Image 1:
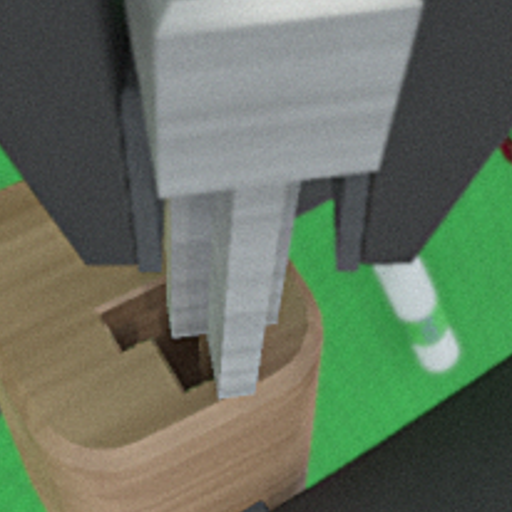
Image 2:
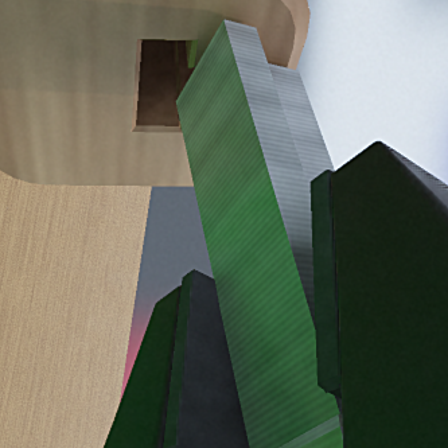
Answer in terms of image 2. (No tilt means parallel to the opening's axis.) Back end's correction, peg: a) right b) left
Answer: b

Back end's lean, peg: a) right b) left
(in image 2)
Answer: a

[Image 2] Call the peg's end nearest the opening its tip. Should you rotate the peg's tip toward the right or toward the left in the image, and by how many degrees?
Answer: Toward the right, 6°

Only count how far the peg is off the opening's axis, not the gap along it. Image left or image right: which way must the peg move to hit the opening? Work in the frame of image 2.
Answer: Image left

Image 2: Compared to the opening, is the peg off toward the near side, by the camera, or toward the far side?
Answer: Toward the near side, 1.8 mm.

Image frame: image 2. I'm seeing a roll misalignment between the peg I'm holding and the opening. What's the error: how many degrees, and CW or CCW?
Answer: 19° CW

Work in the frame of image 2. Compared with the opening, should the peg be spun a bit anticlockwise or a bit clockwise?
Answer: anticlockwise

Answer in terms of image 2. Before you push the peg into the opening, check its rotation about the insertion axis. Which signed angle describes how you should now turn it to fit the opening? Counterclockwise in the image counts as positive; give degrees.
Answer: +19°
